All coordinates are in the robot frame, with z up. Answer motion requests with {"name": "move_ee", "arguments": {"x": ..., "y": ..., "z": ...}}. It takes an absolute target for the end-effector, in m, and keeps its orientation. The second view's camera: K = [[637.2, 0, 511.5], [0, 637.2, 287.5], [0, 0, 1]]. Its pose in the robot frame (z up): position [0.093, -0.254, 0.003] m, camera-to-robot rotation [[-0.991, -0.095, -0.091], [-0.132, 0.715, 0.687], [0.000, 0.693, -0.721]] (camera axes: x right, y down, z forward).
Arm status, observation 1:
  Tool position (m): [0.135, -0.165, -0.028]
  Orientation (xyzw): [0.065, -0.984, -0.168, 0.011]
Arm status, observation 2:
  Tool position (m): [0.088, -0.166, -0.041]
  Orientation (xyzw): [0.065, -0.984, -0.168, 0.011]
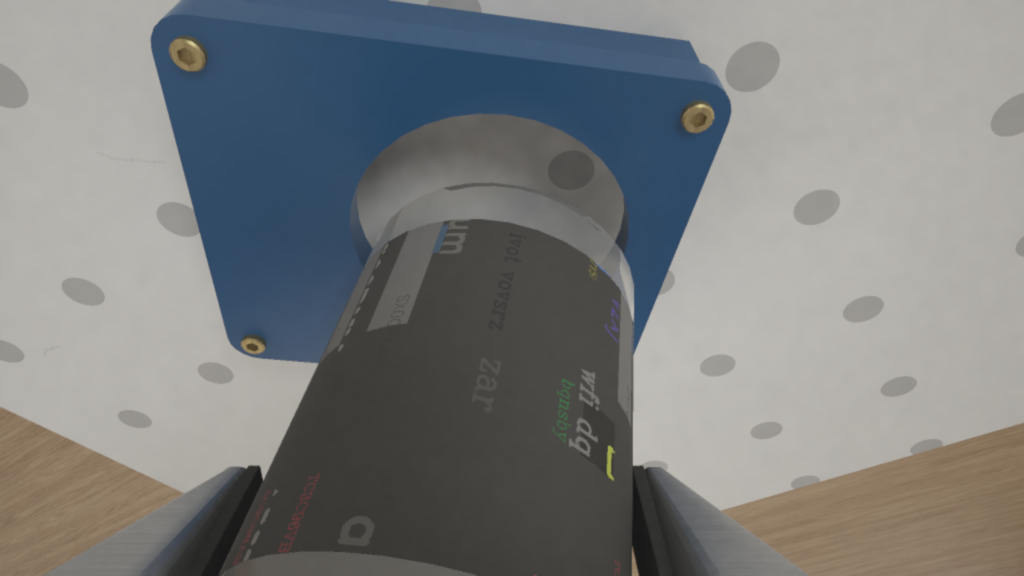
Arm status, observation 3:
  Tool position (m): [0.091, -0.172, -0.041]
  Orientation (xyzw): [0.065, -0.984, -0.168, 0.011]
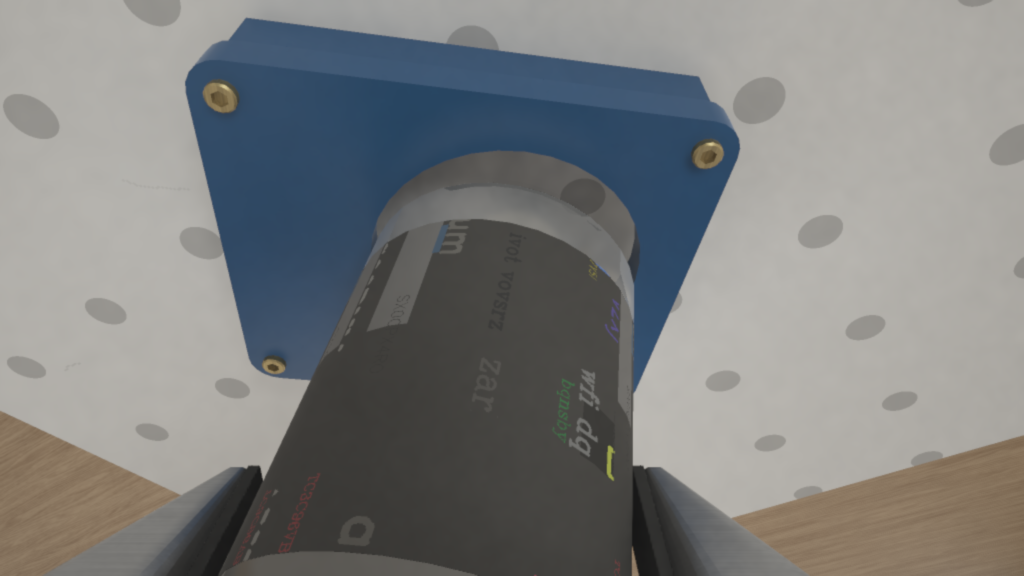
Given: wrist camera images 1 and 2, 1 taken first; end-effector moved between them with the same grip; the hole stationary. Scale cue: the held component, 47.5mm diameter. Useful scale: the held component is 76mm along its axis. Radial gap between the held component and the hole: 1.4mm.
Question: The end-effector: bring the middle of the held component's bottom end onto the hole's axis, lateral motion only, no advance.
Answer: {"name": "move_ee", "arguments": {"x": 0.090, "y": -0.172, "z": -0.041}}

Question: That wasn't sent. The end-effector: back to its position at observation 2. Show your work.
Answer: Now at [0.091, -0.172, -0.041]
Move by [-0.003, 0.006, 0.000]
x: 0.091 - 0.003 = 0.088
y: -0.172 + 0.006 = -0.166
z: -0.041 + 0.000 = -0.041
Answer: {"name": "move_ee", "arguments": {"x": 0.088, "y": -0.166, "z": -0.041}}

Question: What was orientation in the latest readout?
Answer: [0.065, -0.984, -0.168, 0.011]
